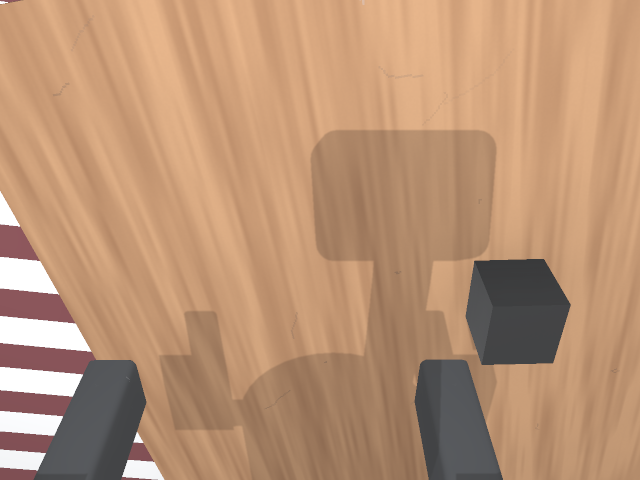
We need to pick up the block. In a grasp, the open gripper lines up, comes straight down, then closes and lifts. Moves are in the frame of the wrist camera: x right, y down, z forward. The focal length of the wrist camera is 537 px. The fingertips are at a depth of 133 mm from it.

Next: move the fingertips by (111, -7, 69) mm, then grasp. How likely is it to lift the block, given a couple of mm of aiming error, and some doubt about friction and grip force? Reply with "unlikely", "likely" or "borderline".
unlikely
